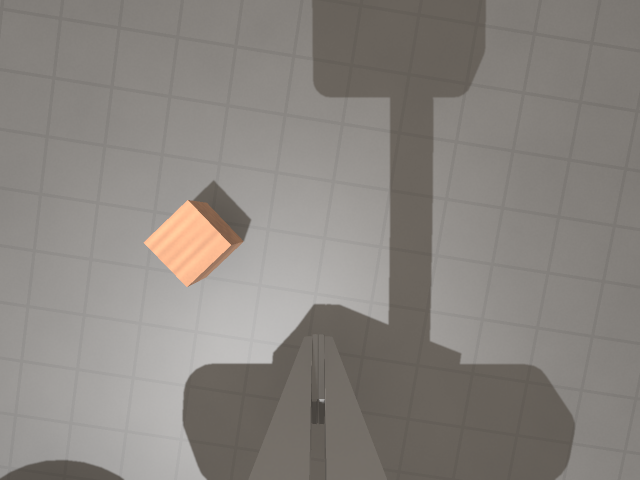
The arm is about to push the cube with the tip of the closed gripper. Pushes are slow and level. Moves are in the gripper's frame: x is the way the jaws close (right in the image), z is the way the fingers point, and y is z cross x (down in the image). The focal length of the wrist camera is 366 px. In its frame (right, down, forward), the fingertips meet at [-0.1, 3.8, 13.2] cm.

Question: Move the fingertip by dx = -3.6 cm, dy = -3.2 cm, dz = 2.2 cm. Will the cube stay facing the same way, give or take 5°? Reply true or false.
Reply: false
